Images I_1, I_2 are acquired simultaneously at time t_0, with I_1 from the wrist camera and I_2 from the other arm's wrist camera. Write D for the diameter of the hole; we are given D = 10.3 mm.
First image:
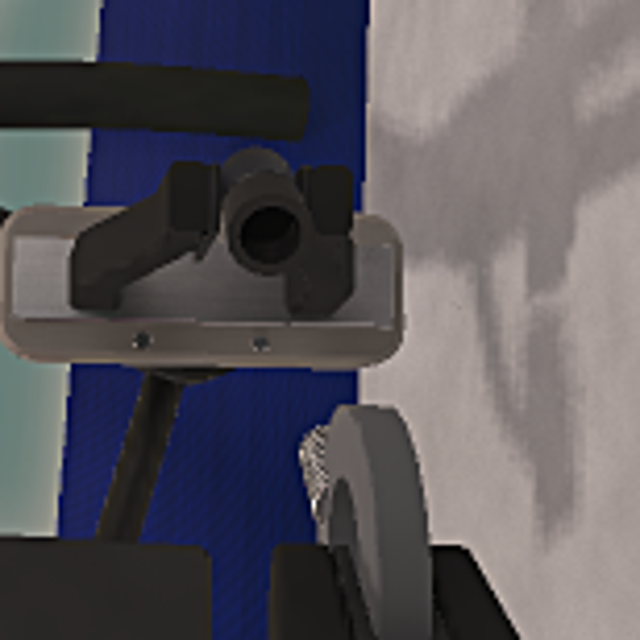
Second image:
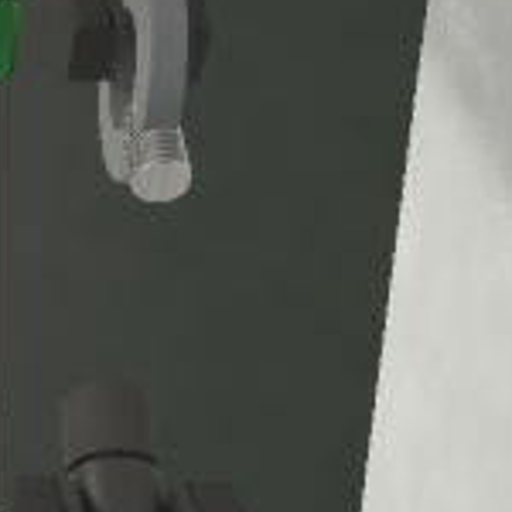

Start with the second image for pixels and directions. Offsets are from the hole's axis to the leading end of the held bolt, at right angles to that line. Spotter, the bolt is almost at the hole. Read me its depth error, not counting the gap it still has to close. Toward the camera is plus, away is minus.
+21.3 mm
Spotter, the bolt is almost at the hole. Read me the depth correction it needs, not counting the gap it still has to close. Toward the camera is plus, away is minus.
-21.3 mm
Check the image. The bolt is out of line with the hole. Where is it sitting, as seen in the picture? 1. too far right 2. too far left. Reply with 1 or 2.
1
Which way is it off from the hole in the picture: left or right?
Right
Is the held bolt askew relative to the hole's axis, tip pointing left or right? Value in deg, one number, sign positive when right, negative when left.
0
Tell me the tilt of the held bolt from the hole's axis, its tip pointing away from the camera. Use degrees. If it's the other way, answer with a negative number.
-1
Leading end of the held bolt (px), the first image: (331, 451)
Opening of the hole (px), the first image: (270, 235)
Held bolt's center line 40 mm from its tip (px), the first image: (384, 625)
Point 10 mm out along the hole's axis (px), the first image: (277, 257)
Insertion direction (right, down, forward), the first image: [-0.01, -0.36, 0.93]
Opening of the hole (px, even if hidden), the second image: (105, 405)
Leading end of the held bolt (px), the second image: (162, 183)
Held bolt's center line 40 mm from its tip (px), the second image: (129, 32)
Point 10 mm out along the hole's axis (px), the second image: (98, 353)
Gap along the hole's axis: 27.3 mm
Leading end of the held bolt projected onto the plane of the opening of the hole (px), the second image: (189, 322)
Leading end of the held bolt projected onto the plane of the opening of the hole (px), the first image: (306, 369)
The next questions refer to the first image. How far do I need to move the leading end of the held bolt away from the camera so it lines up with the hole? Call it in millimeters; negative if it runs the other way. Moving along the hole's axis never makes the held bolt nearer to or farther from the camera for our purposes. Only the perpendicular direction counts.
-25.8
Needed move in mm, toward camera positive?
25.8 mm
